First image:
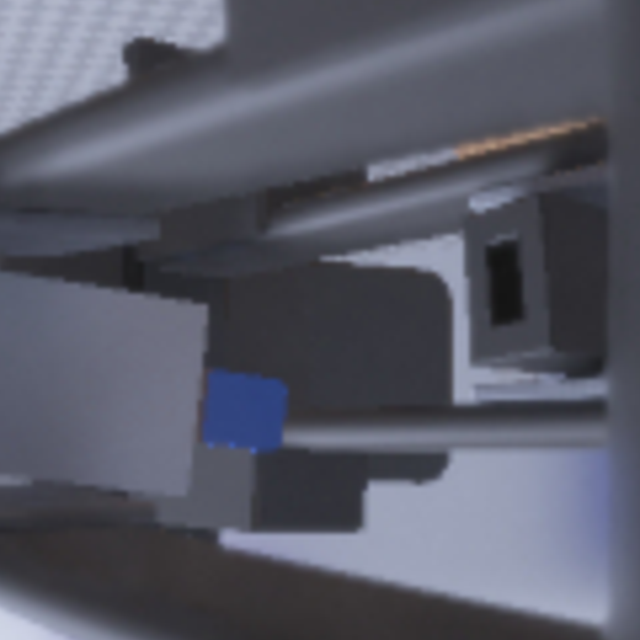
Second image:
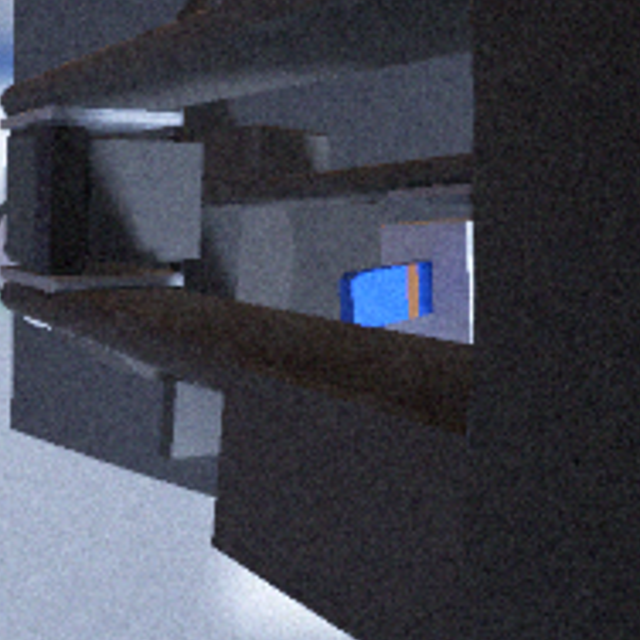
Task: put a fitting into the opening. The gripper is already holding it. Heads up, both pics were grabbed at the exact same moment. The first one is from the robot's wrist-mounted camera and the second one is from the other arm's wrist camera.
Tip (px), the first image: [276, 416]
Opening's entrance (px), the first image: [504, 280]
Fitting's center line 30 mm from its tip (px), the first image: [19, 380]
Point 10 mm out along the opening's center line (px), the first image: [436, 269]
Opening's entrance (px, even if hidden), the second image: [181, 198]
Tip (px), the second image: [346, 302]
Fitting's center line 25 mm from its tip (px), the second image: [462, 278]
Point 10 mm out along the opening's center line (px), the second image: [238, 198]
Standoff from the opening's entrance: 14 mm
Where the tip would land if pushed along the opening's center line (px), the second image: [265, 310]
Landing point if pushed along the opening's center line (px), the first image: [371, 421]
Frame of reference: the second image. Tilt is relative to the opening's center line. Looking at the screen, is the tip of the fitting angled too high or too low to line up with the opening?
Too low
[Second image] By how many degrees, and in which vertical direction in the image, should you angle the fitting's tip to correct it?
4° up
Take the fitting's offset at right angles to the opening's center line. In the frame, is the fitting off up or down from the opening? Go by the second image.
down
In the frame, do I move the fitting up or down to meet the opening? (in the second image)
up
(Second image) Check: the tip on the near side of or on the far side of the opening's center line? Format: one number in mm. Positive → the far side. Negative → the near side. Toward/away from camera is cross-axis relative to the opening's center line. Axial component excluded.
-19
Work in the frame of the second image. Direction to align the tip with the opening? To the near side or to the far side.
Far side
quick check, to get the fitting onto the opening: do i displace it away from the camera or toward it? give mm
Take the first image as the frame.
toward the camera, 18 mm
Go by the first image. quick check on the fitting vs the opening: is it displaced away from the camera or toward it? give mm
away from the camera, 18 mm
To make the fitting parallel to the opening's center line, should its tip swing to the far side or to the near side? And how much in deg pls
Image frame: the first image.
0°
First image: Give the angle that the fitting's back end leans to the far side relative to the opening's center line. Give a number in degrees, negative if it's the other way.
0
